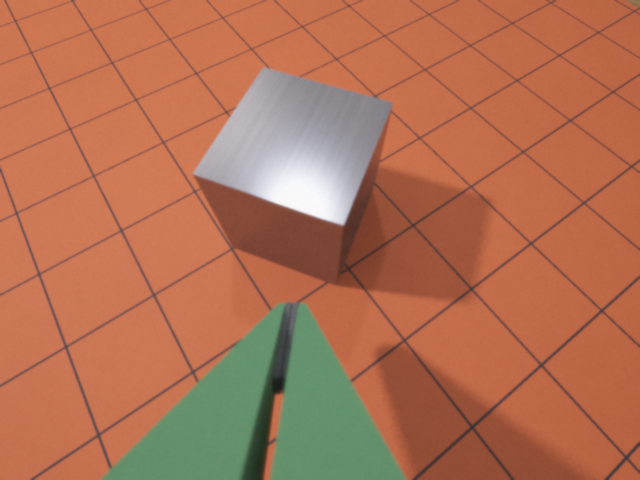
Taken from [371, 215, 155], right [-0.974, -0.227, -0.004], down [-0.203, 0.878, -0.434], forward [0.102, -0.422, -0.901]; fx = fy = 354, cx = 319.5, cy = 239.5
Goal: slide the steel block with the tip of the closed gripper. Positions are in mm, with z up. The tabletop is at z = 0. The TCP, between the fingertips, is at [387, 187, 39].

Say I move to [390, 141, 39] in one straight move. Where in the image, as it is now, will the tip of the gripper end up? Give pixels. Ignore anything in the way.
[316, 192]

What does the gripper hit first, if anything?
The steel block

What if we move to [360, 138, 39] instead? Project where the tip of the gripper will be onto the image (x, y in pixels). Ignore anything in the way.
[393, 202]

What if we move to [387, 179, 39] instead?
[298, 286]

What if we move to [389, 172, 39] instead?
[298, 265]

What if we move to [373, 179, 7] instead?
[336, 318]

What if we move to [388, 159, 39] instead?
[310, 235]
